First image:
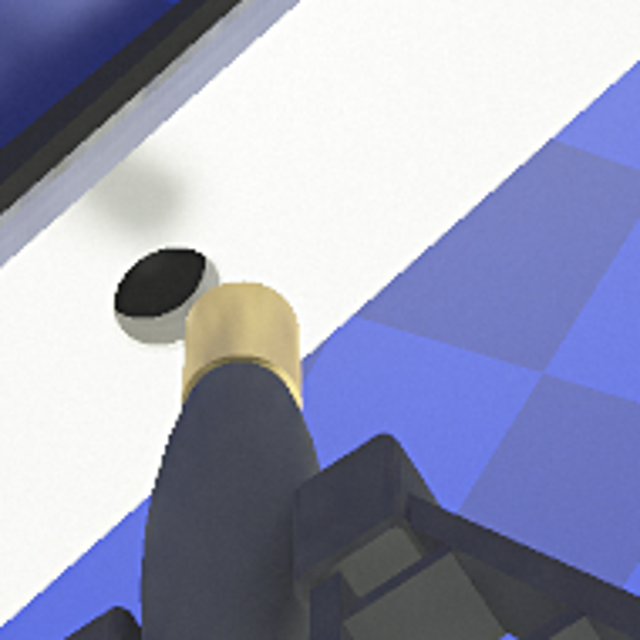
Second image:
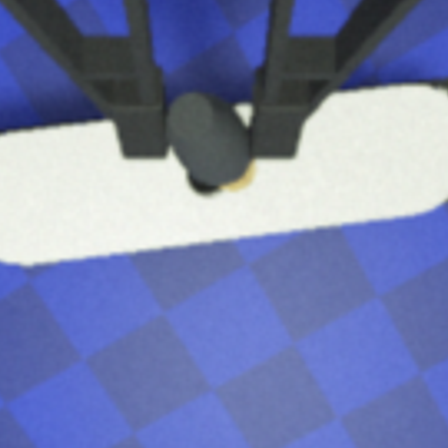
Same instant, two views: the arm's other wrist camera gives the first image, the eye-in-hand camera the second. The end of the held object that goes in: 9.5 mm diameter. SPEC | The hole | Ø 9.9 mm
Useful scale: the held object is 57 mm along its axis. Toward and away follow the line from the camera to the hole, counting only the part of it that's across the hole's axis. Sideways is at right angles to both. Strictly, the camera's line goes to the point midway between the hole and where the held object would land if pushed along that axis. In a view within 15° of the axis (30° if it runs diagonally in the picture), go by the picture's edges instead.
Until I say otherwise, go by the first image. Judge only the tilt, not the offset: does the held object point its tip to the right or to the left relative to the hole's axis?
Right
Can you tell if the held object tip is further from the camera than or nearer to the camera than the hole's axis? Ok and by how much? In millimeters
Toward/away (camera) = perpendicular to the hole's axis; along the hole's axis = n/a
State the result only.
3 mm nearer
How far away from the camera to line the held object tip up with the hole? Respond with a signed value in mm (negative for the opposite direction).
3
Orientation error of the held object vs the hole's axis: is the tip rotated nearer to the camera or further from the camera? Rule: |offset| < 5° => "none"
Further
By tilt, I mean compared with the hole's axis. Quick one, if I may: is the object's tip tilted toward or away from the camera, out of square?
Away
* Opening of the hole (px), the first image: (169, 299)
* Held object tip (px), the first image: (242, 329)
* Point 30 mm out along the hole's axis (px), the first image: (283, 505)
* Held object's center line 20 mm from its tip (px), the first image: (240, 460)
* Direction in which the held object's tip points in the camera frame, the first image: [0.01, -0.30, 0.95]
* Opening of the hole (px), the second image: (207, 175)
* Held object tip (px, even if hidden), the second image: (234, 169)
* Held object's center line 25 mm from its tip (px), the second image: (219, 150)
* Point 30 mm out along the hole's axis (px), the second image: (221, 195)
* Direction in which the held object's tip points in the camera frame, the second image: [0.14, -0.07, 0.99]
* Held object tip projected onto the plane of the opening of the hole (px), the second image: (227, 162)
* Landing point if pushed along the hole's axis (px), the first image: (194, 248)
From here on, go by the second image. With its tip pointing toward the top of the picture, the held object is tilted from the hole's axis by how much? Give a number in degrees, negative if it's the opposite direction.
-14
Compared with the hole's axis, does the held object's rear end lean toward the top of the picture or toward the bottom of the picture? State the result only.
Up
